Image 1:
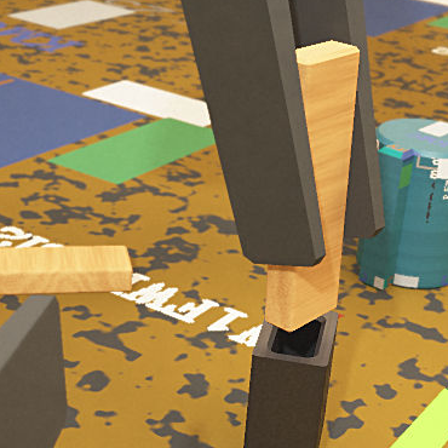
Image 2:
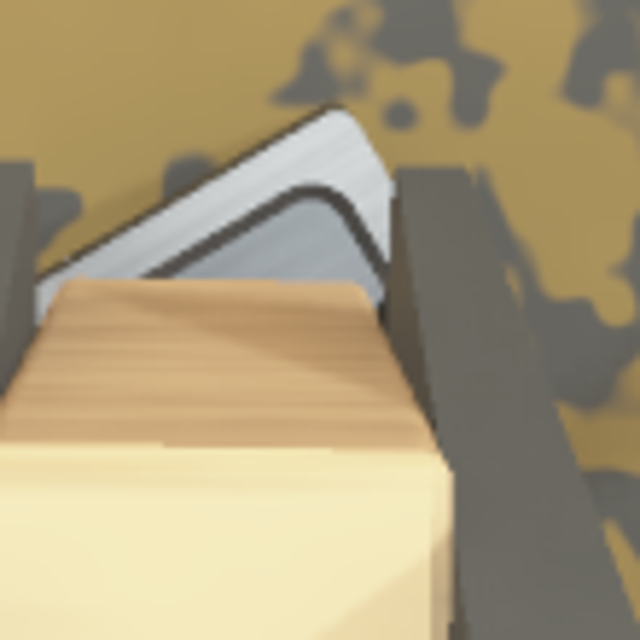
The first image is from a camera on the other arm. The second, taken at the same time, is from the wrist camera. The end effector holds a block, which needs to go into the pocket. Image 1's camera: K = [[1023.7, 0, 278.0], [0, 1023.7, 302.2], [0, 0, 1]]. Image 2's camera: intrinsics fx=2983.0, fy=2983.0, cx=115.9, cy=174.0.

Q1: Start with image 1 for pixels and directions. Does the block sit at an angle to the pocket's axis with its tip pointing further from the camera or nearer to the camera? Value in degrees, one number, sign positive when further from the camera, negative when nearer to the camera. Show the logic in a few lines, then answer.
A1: If it were straight, the block would be seen about 62° from end-on
It's seen about 61° from end-on
Its rear end leans 62 - 61 = 1° nearer to the camera, so its tip points further from the camera
=> +1

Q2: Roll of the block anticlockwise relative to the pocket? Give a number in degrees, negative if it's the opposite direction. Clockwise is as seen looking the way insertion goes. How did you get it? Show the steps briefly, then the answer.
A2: Across its tip, its midline runs from (290, 310) to (312, 320)
Matched to the pocket, that would run from (286, 313) to (315, 317)
So it's rolled about 32° clockwise
=> -32

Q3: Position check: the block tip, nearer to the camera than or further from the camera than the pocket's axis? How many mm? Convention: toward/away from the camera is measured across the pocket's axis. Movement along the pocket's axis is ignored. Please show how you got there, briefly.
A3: Tip at (301, 315), pocket at (297, 332)
Gap along the axis ≈ 3.6 mm
Pushed straight in, it lands at (299, 332)
Its miss has a component of 0.8 px further from the camera
Scale that way ≈ 2.6 px/mm
Offset = 0.8 / 2.6 = 0.3 mm
=> 0.3 mm further

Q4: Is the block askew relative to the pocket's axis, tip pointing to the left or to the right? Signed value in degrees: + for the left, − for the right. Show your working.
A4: Tip at (301, 315)
30 mm back along its center line: (312, 162)
If it were straight, that would be at (319, 162)
The difference has a component of 6.8 px to the left
At about 5.81 px/mm, that's 6.8 / 5.81 = 1.2 mm
Its rear end leans asin(1.2 / 30) = 2° that way, so its tip points to the right
=> -2
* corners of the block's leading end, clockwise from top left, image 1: (267, 322), (311, 298), (334, 308), (289, 332)
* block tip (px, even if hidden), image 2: (211, 350)
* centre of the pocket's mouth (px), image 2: (223, 344)
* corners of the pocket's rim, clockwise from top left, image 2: (39, 355), (323, 188), (409, 332), (124, 498)
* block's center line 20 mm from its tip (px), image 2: (210, 414)
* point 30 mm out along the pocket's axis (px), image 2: (200, 423)
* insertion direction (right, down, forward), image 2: [0.06, -0.04, 1.00]
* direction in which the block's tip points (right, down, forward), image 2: [0.03, -0.07, 1.00]
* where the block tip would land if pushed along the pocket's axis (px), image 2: (213, 342)
